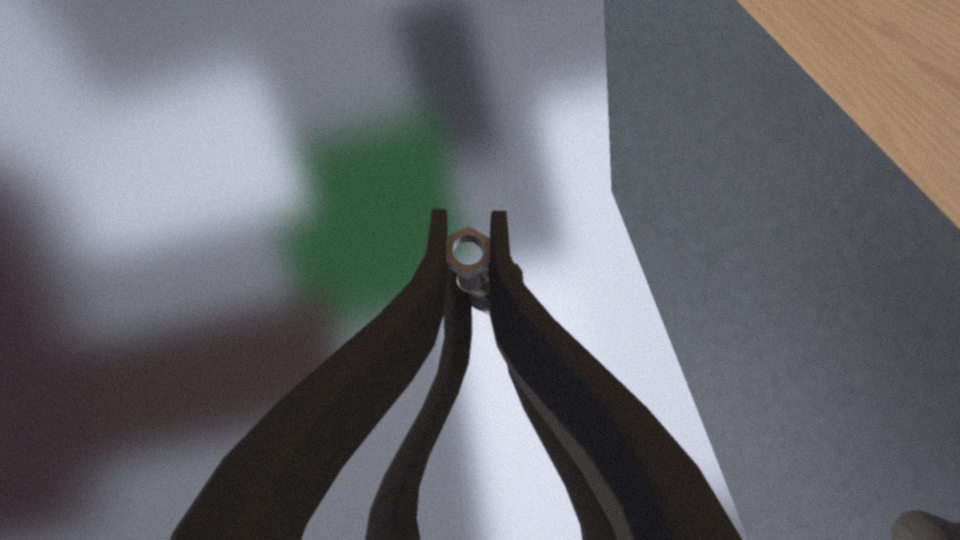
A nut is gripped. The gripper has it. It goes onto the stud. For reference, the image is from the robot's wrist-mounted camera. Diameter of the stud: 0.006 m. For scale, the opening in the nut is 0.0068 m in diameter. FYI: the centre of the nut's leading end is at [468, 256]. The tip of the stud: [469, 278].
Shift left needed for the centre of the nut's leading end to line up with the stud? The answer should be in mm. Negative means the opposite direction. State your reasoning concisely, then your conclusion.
Leading end at [468, 256], stud at [469, 278]
Gap along the axis ≈ 1.4 mm
Pushed straight on, it lands at [469, 257]
Its miss has a component of 0.4 px right
Scale that way ≈ 4.18 px/mm
Offset = 0.4 / 4.18 = 0.1 mm
Answer: +0.1
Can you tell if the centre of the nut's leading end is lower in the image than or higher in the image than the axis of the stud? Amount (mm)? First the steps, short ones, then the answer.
Leading end at [468, 256], stud at [469, 278]
Gap along the axis ≈ 1.4 mm
Pushed straight on, it lands at [469, 257]
Its miss has a component of 21.2 px up in the image
Scale that way ≈ 4.23 px/mm
Offset = 21.2 / 4.23 = 5.0 mm
Answer: Higher, 5.0 mm
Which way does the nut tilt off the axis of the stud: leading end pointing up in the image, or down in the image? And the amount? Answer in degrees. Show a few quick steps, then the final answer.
Leading end at [468, 256]
10 mm back along its center line: [468, 242]
If it were straight, that would be at [455, 246]
The difference has a component of 2.9 px up in the image
At about 4.61 px/mm, that's 2.9 / 4.61 = 0.6 mm
Its tail end leans asin(0.6 / 10) = 3° that way, so its leading end points down in the image
Answer: Down, 3°
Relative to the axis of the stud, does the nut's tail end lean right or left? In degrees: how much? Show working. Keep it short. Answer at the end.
Leading end at [468, 256]
10 mm back along its center line: [468, 242]
If it were straight, that would be at [455, 246]
The difference has a component of 12.0 px right
At about 4.58 px/mm, that's 12.0 / 4.58 = 2.6 mm
Its tail end leans asin(2.6 / 10) = 15° that way, so its leading end points left
Answer: Right, 15°
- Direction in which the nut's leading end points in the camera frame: [-0.03, 0.25, 0.97]
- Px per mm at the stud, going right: 4.2
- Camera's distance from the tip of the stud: 11.7 cm
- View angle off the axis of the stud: 18°
